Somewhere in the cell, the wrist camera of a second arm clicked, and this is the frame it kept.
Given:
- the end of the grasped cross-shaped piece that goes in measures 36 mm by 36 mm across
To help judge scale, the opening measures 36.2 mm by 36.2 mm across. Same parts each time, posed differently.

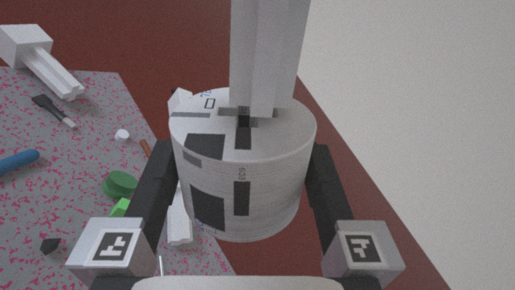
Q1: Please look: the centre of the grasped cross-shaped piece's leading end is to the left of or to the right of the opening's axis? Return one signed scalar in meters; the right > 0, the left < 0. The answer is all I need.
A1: 0.0071
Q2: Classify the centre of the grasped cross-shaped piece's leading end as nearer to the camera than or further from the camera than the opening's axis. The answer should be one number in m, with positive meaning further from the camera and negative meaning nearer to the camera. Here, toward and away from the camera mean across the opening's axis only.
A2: -0.0003
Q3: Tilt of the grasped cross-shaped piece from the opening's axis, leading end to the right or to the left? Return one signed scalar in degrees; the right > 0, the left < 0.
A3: -2
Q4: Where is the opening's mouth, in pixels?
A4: (247,111)

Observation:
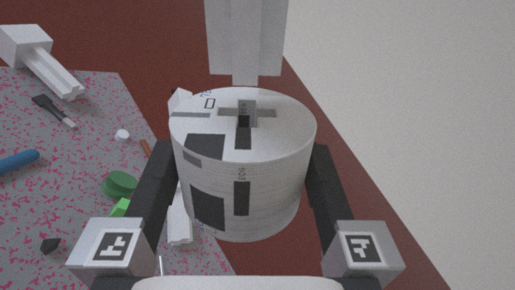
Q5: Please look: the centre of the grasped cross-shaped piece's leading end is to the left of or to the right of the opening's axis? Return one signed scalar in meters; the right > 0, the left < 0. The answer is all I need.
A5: -0.0017
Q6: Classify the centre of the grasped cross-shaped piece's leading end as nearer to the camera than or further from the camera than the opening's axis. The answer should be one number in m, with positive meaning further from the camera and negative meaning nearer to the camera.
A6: -0.0063
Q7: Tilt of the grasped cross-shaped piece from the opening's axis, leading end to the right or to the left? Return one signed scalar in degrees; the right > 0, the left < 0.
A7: 0
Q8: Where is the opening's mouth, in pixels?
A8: (247,111)

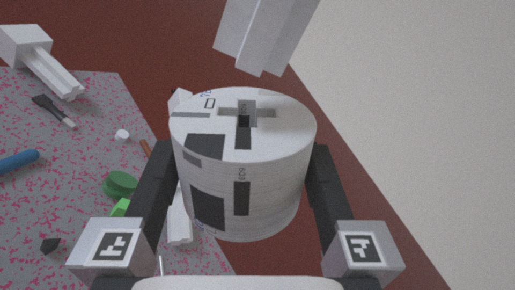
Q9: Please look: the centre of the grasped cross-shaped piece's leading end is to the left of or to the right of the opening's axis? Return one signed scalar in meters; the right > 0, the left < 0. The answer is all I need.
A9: -0.0005
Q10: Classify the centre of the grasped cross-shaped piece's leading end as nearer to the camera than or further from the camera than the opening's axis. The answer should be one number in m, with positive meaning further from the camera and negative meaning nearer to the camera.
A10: -0.0087
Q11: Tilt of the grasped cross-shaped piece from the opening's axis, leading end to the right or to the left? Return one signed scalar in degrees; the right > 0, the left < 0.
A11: -21
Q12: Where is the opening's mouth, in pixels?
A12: (247,111)
